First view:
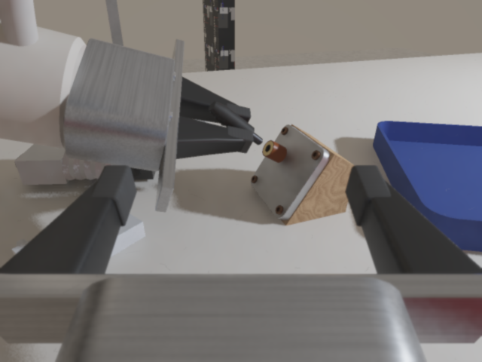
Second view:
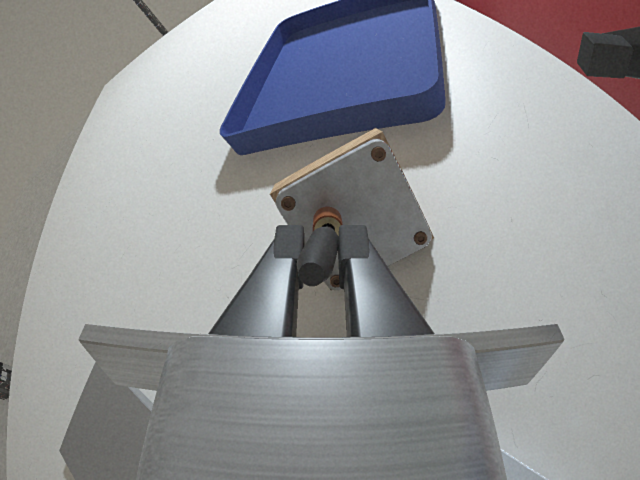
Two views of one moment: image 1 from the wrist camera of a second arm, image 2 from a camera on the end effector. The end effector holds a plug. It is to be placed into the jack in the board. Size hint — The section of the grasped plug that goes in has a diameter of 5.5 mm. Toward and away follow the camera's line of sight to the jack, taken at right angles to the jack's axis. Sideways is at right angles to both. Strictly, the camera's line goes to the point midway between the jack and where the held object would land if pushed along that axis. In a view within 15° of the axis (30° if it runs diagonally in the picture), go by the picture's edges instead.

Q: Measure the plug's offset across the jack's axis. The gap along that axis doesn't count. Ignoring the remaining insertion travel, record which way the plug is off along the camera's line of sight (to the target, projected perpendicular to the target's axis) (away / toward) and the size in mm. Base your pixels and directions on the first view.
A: Toward, 1 mm

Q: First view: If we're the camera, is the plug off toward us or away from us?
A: toward us

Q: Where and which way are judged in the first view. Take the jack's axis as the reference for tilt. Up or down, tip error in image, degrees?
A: Down 9°

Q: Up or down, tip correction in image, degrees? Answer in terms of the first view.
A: Up 9°

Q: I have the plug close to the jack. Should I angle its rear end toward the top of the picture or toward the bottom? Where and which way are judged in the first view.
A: Bottom

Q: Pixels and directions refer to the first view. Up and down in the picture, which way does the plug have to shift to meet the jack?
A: Down

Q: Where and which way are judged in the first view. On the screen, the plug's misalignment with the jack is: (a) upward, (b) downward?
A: (a) upward
